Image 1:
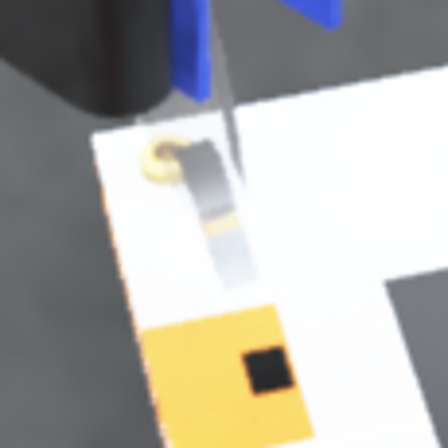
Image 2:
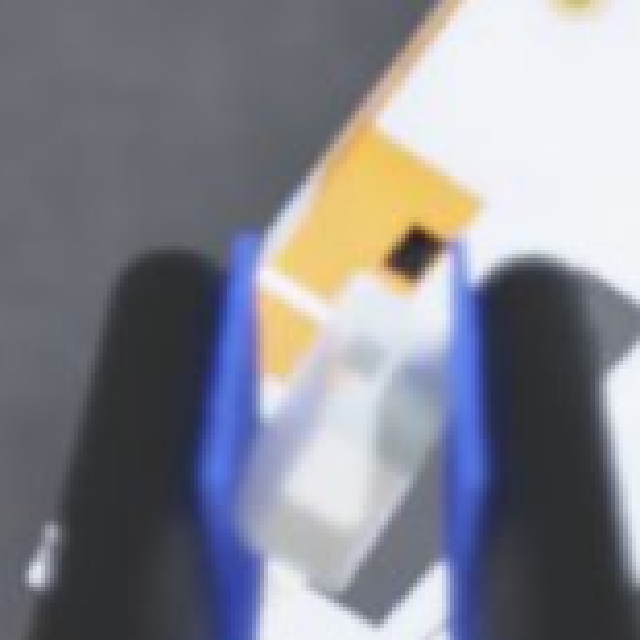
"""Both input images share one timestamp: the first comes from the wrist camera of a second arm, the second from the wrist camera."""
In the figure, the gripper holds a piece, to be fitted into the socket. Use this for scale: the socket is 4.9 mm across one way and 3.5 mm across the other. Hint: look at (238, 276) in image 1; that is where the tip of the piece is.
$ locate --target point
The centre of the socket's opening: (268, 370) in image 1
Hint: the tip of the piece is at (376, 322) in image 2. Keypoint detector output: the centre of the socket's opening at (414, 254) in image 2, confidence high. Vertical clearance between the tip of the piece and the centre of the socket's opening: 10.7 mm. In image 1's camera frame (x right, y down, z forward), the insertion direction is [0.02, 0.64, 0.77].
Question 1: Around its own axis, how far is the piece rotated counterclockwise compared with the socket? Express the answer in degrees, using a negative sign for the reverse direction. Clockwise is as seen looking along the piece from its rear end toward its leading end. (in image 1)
4
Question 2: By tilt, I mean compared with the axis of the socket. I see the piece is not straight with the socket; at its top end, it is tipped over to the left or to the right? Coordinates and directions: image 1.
It is tipped to the left.
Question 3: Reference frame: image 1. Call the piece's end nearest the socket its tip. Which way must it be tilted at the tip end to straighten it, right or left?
left
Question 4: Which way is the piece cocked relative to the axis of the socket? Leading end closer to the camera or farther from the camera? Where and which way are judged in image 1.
closer
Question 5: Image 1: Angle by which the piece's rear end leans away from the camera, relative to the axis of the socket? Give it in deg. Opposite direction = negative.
19
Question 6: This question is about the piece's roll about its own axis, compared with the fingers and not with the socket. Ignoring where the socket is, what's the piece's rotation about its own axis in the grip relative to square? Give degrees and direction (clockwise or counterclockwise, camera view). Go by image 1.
31° clockwise
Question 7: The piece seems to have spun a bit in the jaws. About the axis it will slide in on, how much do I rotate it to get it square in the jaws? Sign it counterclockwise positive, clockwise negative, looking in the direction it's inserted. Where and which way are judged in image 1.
31°
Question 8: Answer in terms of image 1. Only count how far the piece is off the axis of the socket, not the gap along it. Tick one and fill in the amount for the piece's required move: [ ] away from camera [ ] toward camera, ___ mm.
Away from camera, 1.0 mm
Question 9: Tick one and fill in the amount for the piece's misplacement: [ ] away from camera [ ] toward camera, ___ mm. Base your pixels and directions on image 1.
Toward camera, 1.0 mm
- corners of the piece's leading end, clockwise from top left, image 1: (214, 272), (251, 259), (262, 281), (225, 294)
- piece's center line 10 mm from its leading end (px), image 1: (196, 150)
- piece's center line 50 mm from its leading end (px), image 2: (329, 505)
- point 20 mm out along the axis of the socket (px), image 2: (381, 393)
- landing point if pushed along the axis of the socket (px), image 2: (394, 252)
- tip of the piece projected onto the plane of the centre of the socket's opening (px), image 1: (253, 381)
